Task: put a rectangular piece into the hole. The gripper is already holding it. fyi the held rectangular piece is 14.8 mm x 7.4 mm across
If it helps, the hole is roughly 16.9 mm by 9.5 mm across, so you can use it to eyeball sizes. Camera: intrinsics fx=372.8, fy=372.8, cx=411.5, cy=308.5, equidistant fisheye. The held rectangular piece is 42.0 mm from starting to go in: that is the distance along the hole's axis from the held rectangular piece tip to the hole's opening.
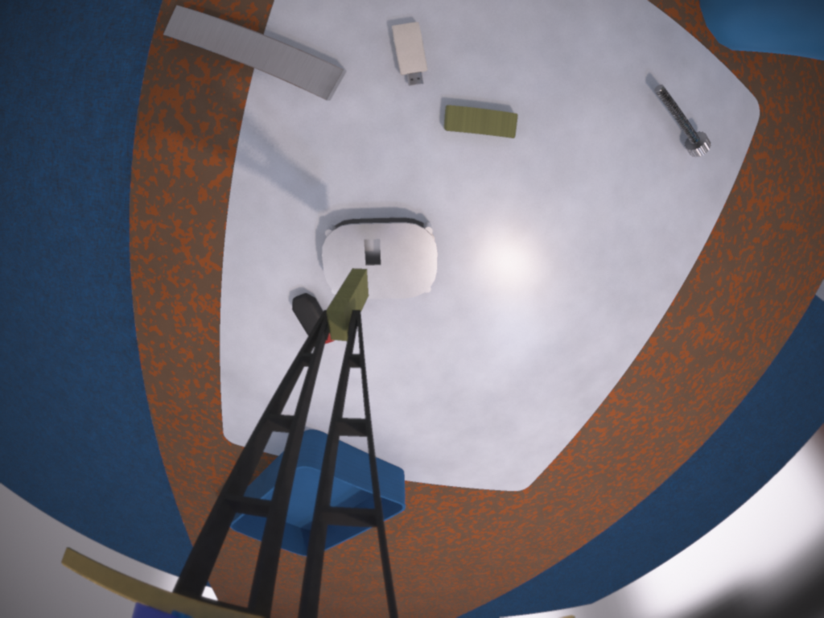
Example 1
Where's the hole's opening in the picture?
(372, 252)

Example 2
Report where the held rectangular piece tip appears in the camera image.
(361, 281)

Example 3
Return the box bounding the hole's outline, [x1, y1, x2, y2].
[363, 239, 381, 265]

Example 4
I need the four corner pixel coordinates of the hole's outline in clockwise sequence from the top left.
(363, 239), (379, 239), (381, 265), (365, 265)

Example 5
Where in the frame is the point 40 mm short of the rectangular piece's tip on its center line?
(336, 326)

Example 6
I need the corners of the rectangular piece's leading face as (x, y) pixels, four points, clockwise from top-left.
(354, 269), (365, 269), (367, 293), (356, 292)

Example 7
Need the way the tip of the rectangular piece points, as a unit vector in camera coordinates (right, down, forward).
[0.13, -0.52, 0.85]

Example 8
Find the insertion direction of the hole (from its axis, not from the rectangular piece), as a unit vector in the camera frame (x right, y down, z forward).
[-0.03, -0.53, 0.85]

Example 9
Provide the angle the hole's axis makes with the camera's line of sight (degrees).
23°

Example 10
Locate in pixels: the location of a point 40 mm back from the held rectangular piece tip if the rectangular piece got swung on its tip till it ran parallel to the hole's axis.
(352, 327)

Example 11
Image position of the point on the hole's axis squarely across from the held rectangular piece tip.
(367, 285)

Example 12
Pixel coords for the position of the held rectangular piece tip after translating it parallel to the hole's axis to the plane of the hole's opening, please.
(367, 248)

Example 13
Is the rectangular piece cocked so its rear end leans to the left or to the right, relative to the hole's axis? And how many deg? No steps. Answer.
left, 9°

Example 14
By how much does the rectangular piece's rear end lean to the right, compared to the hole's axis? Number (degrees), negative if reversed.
-9

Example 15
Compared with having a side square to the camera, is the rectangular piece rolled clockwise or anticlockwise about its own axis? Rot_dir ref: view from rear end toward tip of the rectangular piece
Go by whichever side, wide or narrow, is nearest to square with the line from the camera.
anticlockwise

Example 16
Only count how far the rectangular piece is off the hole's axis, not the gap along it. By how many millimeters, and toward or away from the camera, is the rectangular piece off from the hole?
1.9 mm toward the camera.

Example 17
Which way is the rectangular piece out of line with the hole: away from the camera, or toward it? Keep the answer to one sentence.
It is out of line toward the camera.

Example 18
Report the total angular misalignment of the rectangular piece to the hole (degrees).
10°
